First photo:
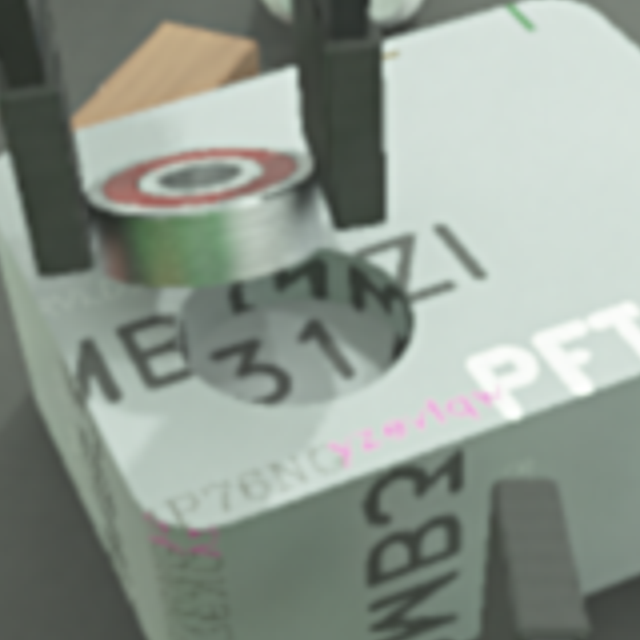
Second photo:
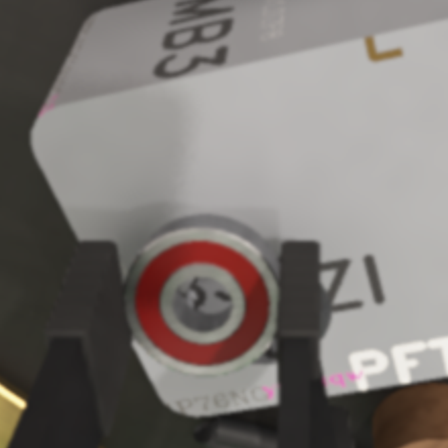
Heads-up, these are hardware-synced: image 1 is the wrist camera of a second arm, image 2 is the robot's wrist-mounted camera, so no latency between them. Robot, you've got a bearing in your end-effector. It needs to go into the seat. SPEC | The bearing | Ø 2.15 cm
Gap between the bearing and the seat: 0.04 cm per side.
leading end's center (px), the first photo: (210, 246)
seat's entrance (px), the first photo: (294, 322)
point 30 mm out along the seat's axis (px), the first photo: (271, 29)
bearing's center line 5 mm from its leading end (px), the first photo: (202, 194)
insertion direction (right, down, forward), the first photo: [0.05, 0.66, 0.75]
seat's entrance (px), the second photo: (257, 312)
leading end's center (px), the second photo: (208, 287)
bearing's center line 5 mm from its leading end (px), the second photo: (204, 300)
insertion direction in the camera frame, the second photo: [0.00, -0.63, 0.78]
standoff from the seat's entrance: 3.8 mm
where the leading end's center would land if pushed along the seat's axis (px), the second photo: (211, 270)
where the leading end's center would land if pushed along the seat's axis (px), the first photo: (214, 277)
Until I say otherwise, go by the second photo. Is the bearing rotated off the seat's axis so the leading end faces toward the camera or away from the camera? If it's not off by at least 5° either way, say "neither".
away
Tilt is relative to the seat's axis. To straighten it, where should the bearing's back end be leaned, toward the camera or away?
It should be leaned away from the camera.
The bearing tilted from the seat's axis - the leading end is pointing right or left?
right
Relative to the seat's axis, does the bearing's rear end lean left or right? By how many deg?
left, 3°
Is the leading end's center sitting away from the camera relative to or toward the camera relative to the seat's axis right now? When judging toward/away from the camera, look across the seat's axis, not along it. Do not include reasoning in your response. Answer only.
toward
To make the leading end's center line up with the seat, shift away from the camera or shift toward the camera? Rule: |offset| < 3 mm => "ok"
away
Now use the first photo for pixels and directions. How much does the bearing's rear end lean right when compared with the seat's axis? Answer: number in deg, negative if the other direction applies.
-2
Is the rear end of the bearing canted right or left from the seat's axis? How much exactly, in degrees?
left, 2°
